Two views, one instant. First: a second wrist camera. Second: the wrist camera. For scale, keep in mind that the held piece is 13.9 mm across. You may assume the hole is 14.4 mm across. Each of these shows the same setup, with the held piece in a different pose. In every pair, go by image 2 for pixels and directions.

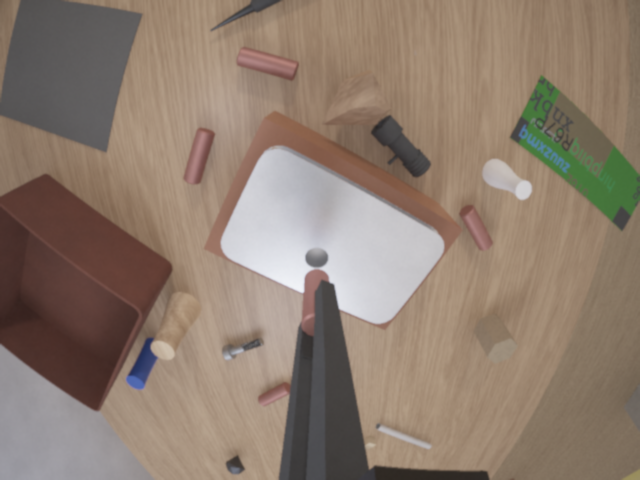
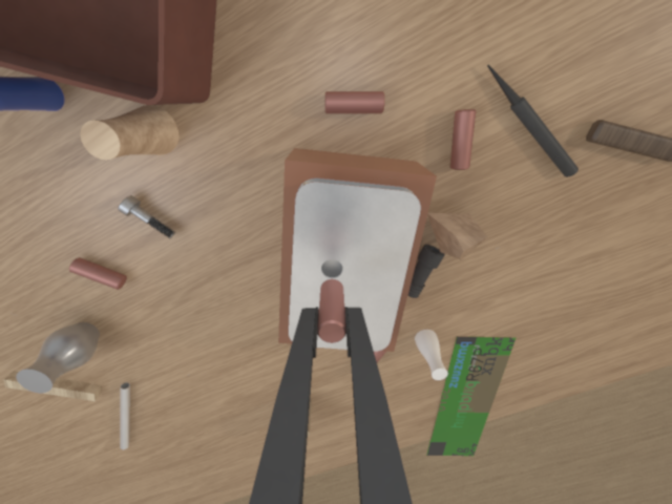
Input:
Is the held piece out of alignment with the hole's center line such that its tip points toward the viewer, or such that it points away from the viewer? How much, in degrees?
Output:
0°

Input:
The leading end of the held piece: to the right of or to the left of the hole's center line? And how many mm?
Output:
0.0 mm

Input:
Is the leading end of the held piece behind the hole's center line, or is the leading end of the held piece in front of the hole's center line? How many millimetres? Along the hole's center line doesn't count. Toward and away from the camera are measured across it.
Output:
0.0 mm
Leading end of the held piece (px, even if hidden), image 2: [332, 288]
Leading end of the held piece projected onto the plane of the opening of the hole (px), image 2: [332, 269]
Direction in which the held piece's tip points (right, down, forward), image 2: [-0.01, -0.44, 0.90]

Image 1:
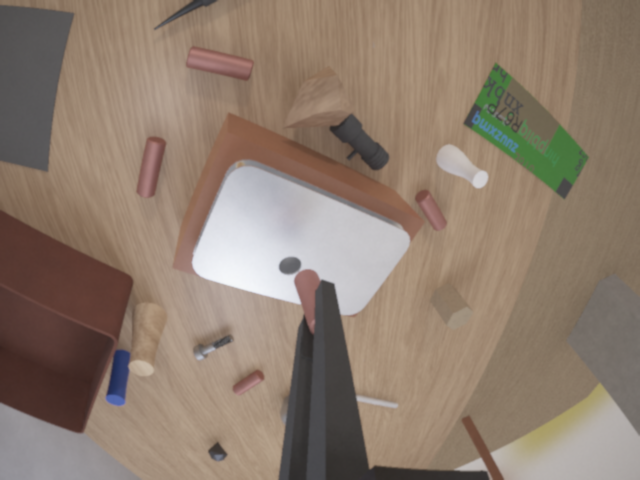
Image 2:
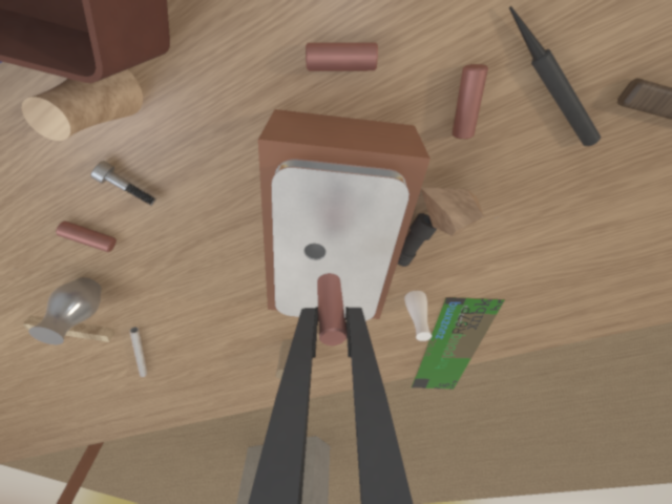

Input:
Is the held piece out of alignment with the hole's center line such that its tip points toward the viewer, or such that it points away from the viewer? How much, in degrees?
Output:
2° away

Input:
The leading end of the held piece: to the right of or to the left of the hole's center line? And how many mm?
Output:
9.8 mm right

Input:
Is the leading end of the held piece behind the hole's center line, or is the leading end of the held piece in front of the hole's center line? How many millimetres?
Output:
0.4 mm behind
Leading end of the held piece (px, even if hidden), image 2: [328, 280]
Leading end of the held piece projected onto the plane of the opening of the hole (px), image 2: [330, 253]
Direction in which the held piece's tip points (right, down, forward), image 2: [-0.07, -0.64, 0.77]

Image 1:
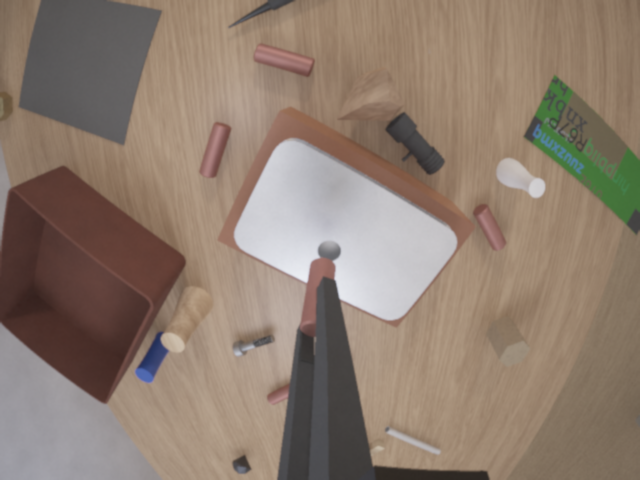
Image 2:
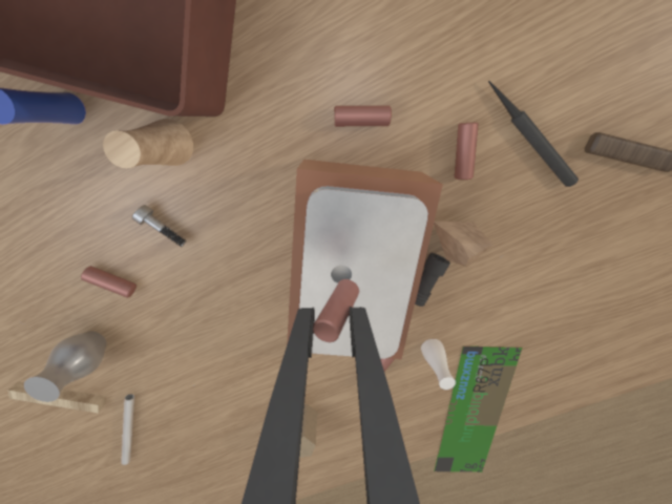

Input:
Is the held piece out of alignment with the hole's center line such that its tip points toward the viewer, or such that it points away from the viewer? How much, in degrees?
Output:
3° toward

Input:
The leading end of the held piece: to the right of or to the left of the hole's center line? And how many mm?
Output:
3.9 mm right

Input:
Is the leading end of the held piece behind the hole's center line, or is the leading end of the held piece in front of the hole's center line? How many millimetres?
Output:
4.3 mm in front
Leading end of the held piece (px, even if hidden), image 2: [348, 288]
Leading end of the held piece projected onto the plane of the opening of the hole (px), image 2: [346, 268]
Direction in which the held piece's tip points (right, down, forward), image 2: [0.32, -0.43, 0.84]

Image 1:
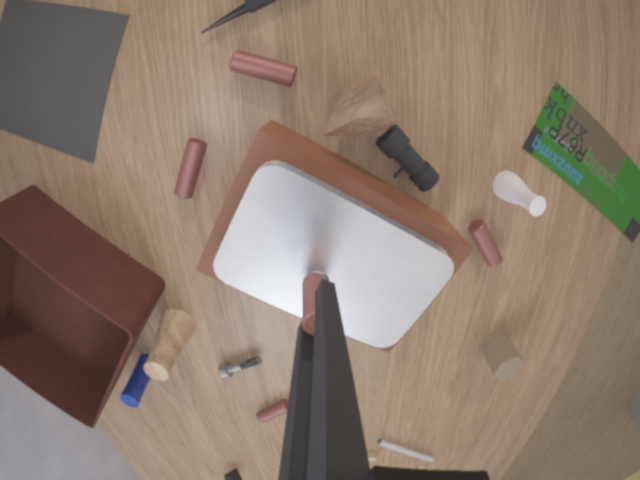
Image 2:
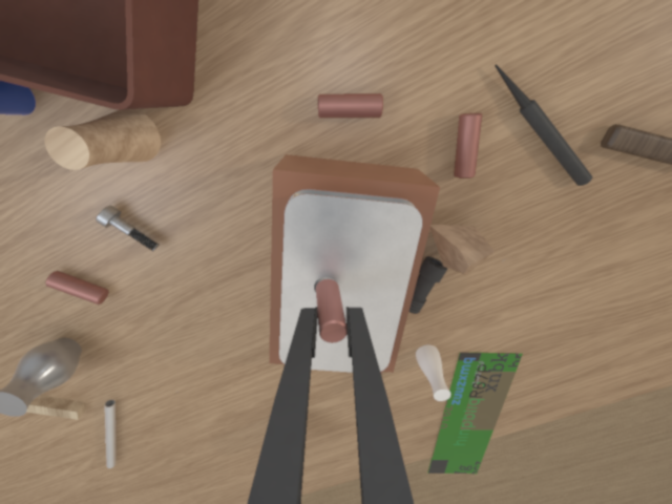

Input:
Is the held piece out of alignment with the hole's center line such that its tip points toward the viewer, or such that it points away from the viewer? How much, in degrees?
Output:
0°

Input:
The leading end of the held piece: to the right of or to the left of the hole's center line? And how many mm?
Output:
1.0 mm right

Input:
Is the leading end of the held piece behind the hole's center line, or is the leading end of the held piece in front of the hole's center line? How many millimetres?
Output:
1.7 mm in front
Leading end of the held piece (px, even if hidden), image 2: [327, 288]
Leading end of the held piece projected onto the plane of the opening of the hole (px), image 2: [327, 285]
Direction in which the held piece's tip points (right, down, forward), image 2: [-0.10, -0.44, 0.89]
